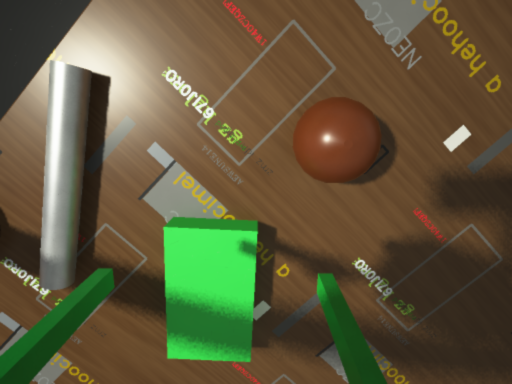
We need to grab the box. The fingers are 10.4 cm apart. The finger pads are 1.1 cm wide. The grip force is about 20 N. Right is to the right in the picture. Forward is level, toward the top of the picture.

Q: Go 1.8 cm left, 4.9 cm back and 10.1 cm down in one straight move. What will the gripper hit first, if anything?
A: Nothing
